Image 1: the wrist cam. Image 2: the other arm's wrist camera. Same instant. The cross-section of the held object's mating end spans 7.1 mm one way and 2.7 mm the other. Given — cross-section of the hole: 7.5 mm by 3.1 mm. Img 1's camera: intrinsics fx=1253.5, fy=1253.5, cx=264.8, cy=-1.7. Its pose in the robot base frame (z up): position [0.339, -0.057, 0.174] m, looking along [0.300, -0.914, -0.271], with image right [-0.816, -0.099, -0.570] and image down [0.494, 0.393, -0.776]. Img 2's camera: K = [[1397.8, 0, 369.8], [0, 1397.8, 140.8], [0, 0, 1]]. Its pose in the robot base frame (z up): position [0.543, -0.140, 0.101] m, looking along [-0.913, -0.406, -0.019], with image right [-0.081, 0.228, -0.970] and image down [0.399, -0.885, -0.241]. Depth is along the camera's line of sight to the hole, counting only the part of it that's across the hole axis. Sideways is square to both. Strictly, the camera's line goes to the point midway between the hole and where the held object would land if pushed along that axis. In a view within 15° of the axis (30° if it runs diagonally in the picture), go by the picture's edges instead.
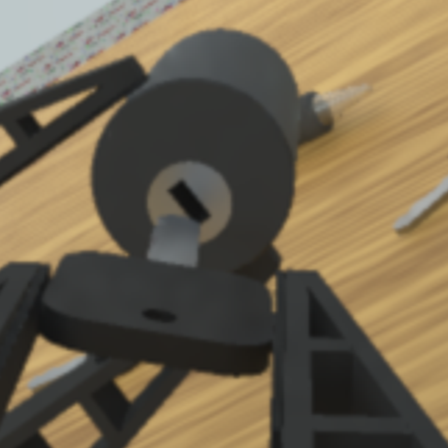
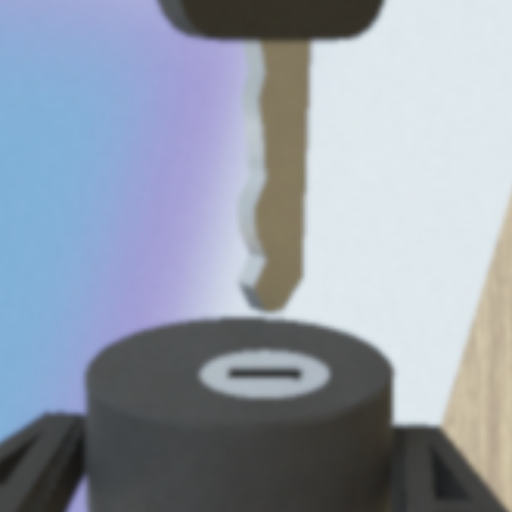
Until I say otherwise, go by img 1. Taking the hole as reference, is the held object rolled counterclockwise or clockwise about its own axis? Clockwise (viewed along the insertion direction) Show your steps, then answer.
Across its leading end, its midline runs from (169, 222) to (183, 225)
Matched to the hole, that would run from (171, 218) to (180, 229)
So it's rolled about 42° counterclockwise
So: Counterclockwise
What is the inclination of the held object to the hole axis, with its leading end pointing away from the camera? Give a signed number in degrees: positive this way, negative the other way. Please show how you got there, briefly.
If it were straight, the held object would be seen about 17° from end-on
It's seen about 14° from end-on
Its back end leans 17 - 14 = 3° closer to the camera, so its leading end points farther from the camera
So: 3
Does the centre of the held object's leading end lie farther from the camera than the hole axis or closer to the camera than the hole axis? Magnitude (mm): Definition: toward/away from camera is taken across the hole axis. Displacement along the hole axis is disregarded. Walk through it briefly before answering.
Img 1: leading end at (176, 223), hole at (189, 203)
Img 2: leading end at (266, 309), hole at (265, 373)
Let g be the gap along the axis, d the offset away from img 1's camera, and s the offset to the right in img 1
s ≈ -0.8 mm
In img 1 it looks 3.5 mm out along the axis: 0.28 g + 0.96 d + 0.01 s = 3.5
In img 2 it looks 6.3 mm out along the axis: 0.93 g - 0.31 d + 0.17 s = 6.3
Solving: g = 7.4 mm, d = 1.5 mm
So: Farther, 1.5 mm
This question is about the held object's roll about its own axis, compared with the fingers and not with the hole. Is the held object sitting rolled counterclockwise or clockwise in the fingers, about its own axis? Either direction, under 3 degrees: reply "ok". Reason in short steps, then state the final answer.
Across its leading end, its midline runs from (169, 222) to (183, 225)
Square in the fingers, that would run from (169, 223) to (183, 223)
So it's rolled about 9° clockwise
So: Clockwise
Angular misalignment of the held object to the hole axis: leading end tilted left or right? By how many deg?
Left, 3 degrees
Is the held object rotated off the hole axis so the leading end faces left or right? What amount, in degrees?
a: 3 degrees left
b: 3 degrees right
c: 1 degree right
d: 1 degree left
a
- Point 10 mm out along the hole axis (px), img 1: (182, 221)
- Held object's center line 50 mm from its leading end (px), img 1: (155, 337)
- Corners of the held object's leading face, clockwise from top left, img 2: (249, 308), (266, 305), (283, 311), (266, 314)
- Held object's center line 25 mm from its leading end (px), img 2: (274, 60)
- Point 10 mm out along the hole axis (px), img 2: (266, 279)
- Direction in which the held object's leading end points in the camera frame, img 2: [-0.04, 0.99, 0.12]
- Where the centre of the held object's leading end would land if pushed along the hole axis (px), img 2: (265, 379)
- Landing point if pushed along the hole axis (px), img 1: (181, 210)
